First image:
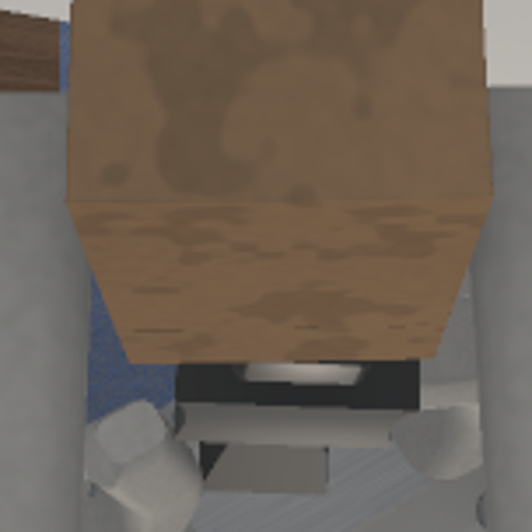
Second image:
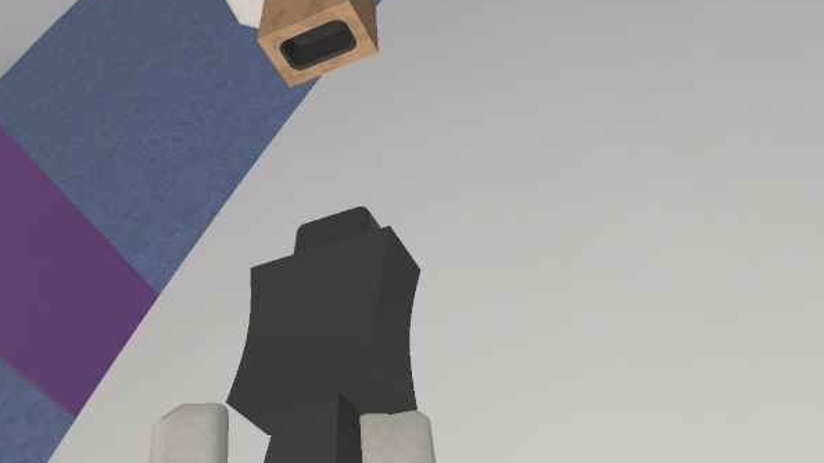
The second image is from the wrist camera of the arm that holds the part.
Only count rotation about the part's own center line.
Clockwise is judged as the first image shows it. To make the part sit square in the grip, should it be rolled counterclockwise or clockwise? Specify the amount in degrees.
31 deg counterclockwise
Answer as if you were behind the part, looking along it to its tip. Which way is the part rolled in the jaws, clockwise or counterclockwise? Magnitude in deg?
31 deg counterclockwise
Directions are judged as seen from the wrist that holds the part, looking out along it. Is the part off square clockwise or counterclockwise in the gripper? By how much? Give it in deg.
31 deg counterclockwise
